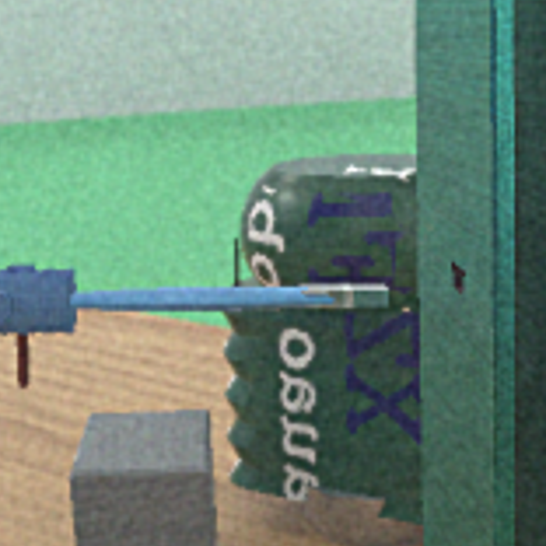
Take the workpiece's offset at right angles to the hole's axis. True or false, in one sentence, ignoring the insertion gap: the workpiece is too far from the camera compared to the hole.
True, it is too far from the camera.
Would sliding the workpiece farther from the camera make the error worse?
Yes
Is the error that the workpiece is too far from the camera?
Yes
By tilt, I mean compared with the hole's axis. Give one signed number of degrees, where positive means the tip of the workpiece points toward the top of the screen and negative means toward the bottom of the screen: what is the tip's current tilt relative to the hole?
-2
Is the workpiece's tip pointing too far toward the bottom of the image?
Yes
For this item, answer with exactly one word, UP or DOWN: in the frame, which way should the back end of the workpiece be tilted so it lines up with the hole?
DOWN
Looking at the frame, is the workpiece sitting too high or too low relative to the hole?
Too low
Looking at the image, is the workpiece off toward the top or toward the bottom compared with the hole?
It's off toward the bottom of the image.
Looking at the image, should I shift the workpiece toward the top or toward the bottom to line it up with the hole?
Shift it toward the top of the image.
